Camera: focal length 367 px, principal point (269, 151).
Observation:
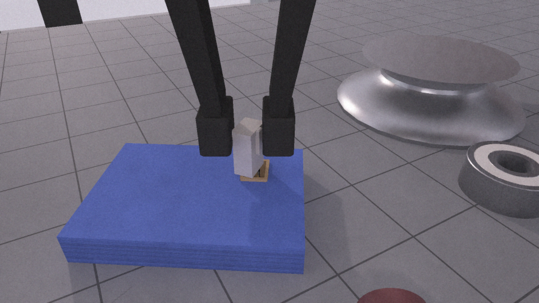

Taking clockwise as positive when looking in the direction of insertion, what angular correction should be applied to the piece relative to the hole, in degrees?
-19°
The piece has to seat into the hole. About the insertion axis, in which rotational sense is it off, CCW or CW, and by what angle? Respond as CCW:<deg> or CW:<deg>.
CW:19
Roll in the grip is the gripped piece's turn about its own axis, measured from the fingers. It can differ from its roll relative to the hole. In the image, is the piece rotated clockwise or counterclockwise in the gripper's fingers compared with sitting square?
clockwise
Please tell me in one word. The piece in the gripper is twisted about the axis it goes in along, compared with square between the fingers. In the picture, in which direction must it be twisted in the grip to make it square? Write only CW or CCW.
CCW
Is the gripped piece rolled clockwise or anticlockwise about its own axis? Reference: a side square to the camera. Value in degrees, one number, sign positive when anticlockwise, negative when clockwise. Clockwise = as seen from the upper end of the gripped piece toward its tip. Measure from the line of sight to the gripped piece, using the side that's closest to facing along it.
-27
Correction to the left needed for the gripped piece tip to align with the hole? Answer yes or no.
no
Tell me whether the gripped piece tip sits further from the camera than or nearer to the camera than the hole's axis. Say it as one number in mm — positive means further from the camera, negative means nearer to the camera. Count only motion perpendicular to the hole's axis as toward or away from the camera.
0
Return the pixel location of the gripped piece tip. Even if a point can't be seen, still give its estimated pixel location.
(249, 169)
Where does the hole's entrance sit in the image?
(255, 168)
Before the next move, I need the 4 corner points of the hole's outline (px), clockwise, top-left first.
(246, 160), (266, 161), (264, 177), (243, 176)
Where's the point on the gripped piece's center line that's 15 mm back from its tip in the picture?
(248, 135)
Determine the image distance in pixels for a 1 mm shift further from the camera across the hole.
1.5
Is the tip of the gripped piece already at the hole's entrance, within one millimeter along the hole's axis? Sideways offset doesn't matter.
yes
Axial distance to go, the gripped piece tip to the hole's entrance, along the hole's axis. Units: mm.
0 mm
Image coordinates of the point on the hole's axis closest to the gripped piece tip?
(255, 168)
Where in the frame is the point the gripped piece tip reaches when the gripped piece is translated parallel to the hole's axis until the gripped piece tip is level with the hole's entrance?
(249, 169)
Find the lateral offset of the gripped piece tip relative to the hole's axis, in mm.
2 mm
